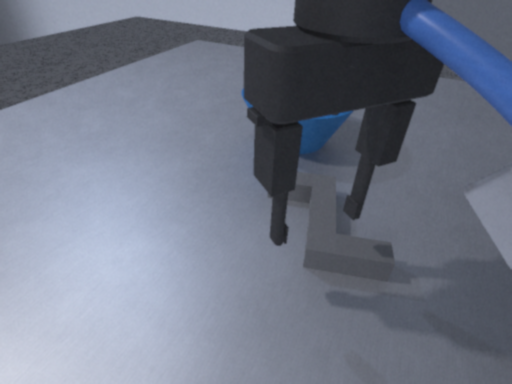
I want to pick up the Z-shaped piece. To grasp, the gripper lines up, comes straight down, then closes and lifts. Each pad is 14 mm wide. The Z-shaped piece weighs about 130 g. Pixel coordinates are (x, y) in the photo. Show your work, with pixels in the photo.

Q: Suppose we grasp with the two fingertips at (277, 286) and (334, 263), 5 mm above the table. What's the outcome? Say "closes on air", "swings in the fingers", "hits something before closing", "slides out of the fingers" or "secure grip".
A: Way in: a finger hits the Z-shaped piece at (335, 243).
Answer: hits something before closing
